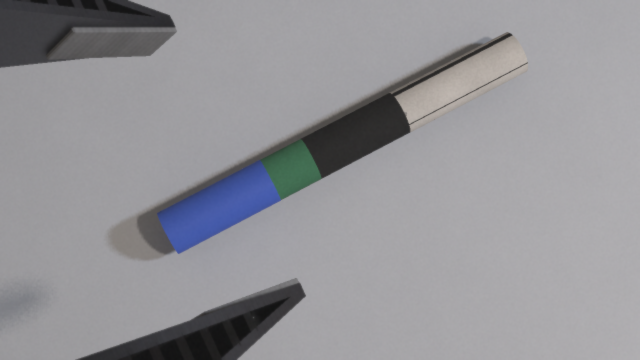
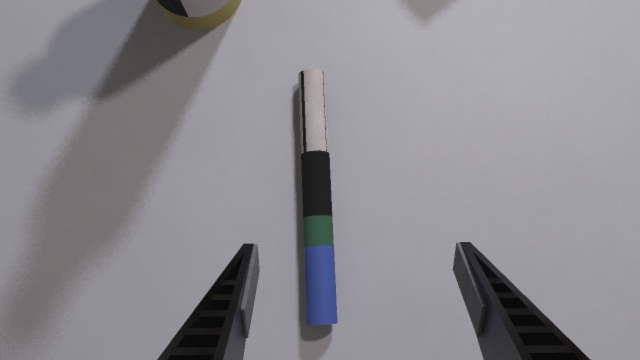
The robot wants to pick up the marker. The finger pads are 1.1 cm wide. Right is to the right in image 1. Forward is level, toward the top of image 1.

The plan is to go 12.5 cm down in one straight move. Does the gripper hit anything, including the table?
Yes.
